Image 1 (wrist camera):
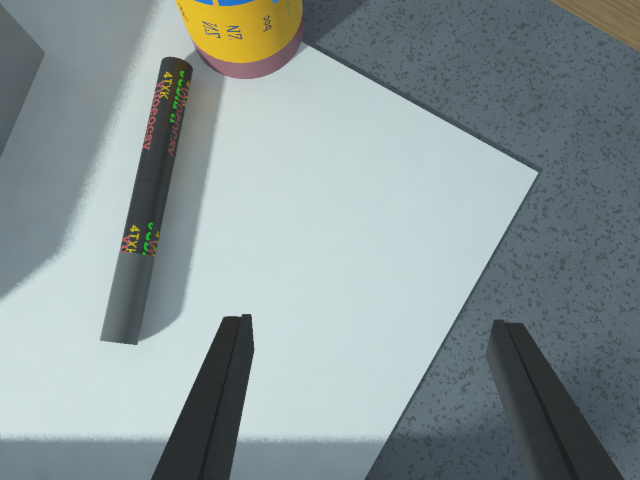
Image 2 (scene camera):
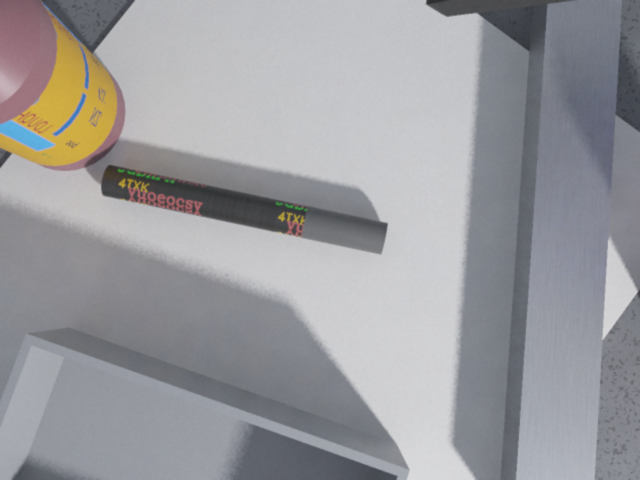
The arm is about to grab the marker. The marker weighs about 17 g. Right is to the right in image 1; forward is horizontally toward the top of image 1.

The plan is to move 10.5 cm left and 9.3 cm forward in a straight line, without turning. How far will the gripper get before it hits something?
All the way
